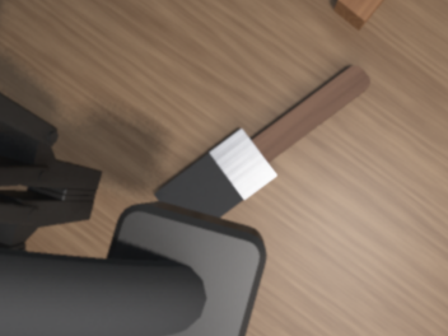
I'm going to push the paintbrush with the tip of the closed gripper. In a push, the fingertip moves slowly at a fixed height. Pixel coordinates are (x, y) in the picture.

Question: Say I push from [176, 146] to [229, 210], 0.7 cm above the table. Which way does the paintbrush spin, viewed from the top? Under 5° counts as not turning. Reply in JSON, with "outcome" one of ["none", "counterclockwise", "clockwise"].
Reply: {"outcome": "counterclockwise"}
